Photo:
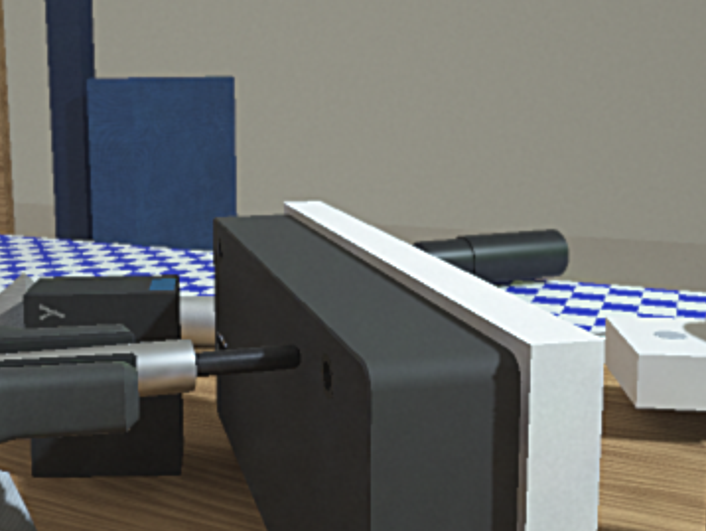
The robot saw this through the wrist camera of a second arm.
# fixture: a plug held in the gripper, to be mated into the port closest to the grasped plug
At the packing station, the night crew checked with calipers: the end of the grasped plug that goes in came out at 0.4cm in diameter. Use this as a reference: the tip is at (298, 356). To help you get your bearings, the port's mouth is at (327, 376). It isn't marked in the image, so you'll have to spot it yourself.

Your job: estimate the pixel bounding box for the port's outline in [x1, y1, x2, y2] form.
[323, 361, 331, 391]
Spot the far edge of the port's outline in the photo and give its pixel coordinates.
(323, 376)
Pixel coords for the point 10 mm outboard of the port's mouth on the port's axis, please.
(260, 381)
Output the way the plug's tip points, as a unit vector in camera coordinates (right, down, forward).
[0.98, -0.05, 0.21]
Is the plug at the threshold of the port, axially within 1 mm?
yes
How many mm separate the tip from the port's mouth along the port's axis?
0.2 mm
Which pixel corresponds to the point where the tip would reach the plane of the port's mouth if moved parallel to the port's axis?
(299, 356)
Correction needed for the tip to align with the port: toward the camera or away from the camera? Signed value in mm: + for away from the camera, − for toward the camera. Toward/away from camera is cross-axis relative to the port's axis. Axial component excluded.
-16.5
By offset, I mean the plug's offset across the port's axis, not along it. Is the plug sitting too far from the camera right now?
Yes
